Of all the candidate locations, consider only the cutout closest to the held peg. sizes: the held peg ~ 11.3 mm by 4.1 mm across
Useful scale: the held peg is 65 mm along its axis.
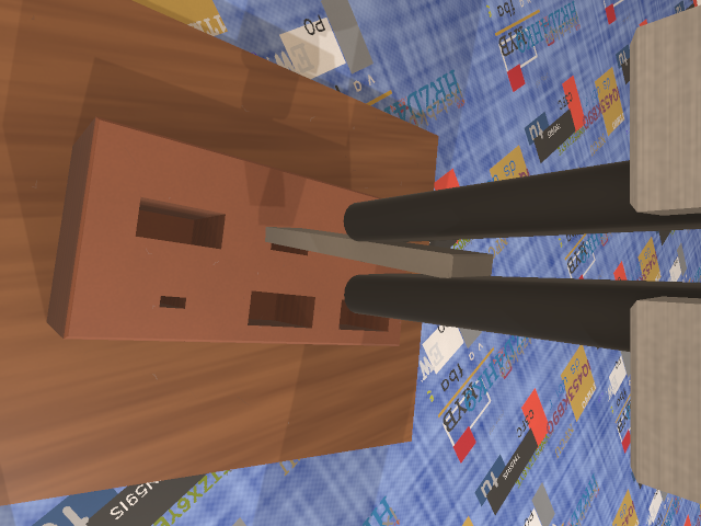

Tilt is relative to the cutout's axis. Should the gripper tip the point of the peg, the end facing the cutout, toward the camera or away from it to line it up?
Toward the camera
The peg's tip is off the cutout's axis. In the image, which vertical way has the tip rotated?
Up
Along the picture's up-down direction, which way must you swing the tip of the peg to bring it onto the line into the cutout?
Downward
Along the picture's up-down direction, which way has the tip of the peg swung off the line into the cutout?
Upward
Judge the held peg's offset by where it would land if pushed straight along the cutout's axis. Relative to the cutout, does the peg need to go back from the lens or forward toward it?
Back from the lens, 6 mm.
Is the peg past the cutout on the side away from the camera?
No
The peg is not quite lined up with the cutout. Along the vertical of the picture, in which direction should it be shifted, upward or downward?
Downward
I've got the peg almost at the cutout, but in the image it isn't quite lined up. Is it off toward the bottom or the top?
top
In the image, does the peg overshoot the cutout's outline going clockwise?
No.
